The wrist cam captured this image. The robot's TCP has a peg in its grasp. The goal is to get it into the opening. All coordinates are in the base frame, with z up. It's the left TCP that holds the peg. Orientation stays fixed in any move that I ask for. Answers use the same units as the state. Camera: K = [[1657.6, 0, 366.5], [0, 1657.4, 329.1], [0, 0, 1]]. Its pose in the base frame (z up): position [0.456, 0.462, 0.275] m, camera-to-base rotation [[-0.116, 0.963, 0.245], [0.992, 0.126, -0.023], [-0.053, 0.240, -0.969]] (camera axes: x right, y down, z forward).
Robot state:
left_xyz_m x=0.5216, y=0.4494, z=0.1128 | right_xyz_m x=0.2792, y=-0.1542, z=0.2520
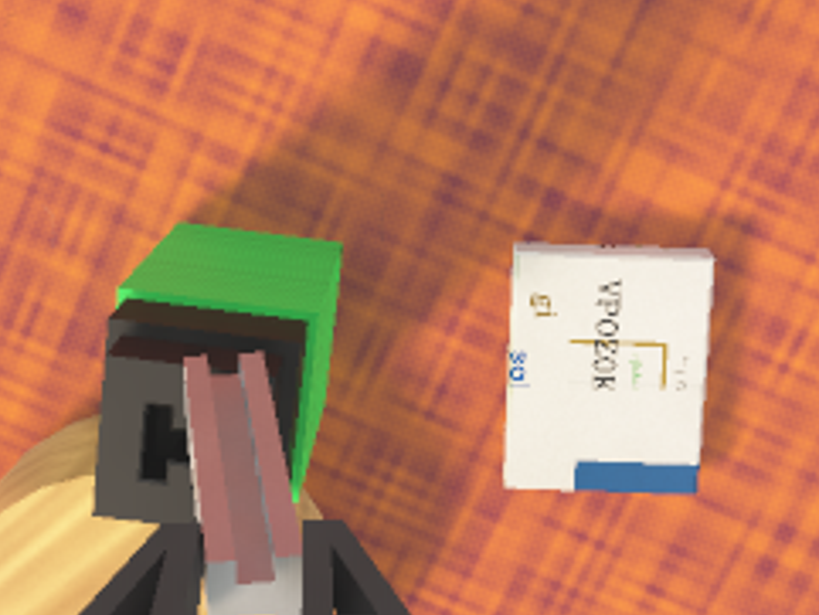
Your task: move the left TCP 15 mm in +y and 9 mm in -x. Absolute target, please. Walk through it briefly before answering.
Now at x=0.5216, y=0.4494, z=0.1128
Move by x=-0.0090, y=0.0150, z=0.0000
x: 0.5216 - 0.0090 = 0.5126
y: 0.4494 + 0.0150 = 0.4644
z: 0.1128 + 0.0000 = 0.1128
=> x=0.5126, y=0.4644, z=0.1128
